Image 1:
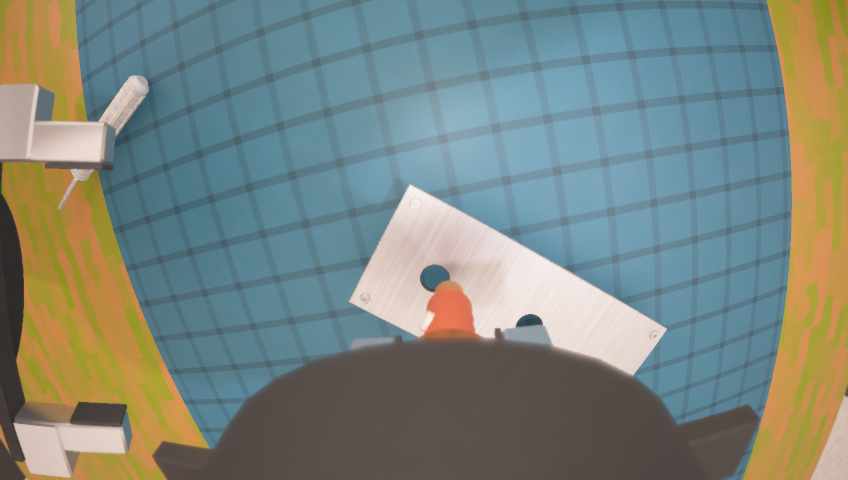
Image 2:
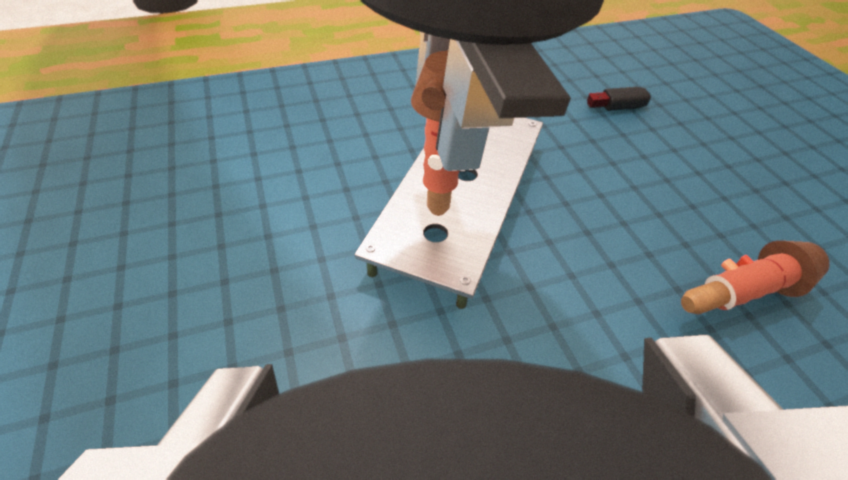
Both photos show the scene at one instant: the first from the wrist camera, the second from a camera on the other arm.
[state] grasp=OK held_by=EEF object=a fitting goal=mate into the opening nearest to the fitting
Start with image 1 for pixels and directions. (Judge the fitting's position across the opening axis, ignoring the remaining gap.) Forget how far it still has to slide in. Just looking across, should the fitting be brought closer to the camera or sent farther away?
closer
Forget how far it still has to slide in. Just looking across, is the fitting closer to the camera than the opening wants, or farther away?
farther away
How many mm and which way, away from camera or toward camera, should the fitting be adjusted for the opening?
1.2 mm toward the camera.
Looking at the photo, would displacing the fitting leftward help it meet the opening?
Yes
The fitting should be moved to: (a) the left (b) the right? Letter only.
a
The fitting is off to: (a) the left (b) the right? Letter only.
b
